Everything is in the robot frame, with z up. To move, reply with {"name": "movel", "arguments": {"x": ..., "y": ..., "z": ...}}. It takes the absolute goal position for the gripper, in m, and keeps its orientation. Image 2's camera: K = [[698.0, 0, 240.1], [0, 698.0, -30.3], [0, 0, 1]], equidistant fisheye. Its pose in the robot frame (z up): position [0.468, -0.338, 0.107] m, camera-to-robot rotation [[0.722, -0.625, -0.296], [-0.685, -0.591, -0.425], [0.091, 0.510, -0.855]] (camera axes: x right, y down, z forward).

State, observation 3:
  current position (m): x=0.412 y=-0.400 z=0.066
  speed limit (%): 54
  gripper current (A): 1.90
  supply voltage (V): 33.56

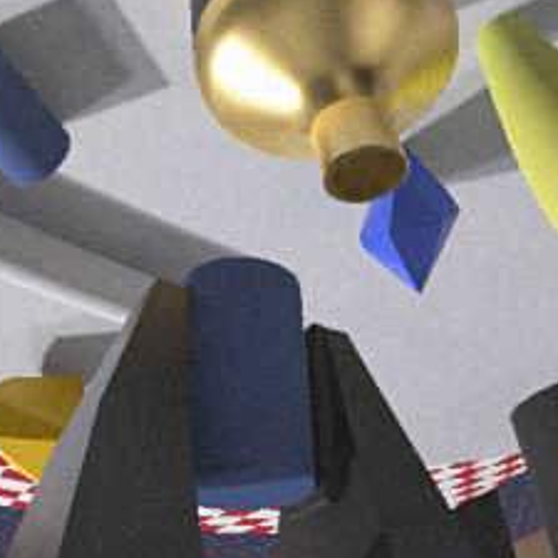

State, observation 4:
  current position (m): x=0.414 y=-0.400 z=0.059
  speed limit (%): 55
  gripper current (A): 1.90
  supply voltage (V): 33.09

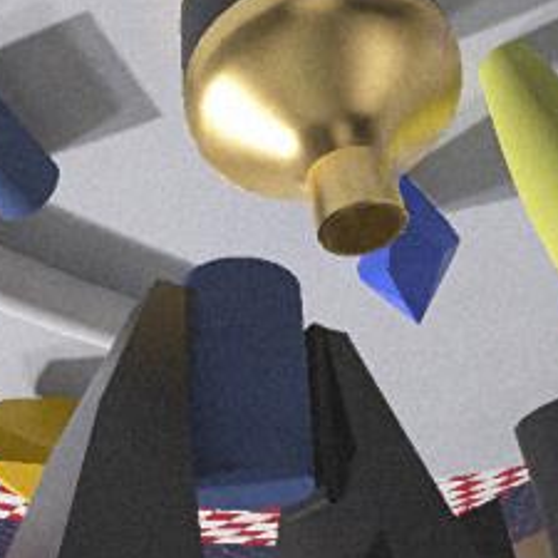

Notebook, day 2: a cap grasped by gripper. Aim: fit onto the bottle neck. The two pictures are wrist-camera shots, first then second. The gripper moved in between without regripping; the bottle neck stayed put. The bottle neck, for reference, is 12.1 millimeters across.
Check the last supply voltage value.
33.09 V
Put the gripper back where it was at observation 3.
{"name": "movel", "arguments": {"x": 0.412, "y": -0.400, "z": 0.066}}
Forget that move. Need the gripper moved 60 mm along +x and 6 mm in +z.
{"name": "movel", "arguments": {"x": 0.474, "y": -0.400, "z": 0.065}}
